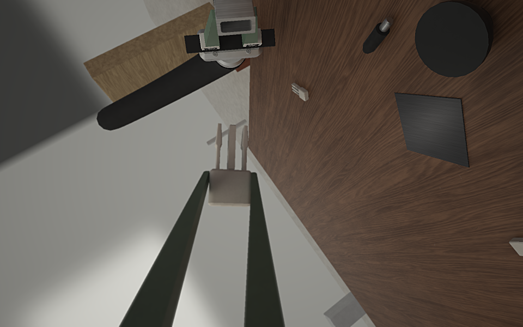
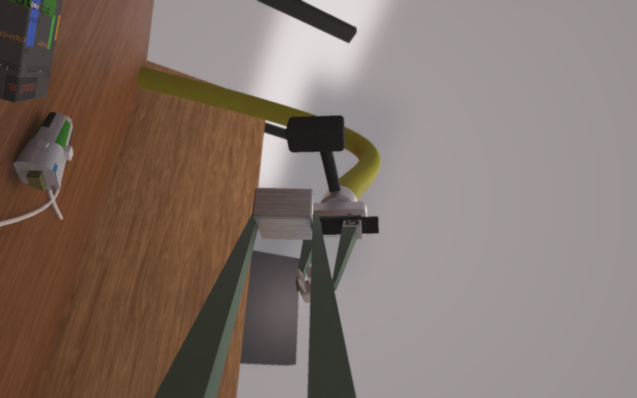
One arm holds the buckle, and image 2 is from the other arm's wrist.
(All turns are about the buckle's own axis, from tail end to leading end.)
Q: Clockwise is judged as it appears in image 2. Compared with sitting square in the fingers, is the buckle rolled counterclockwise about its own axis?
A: Yes

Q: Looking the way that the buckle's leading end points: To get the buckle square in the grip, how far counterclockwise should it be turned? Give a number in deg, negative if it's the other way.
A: 11
